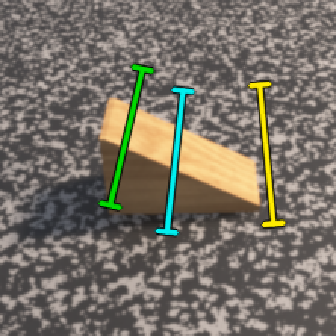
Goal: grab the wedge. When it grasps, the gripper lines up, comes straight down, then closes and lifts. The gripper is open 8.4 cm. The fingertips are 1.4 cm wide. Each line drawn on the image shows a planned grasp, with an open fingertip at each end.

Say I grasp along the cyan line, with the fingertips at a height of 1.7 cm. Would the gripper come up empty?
No
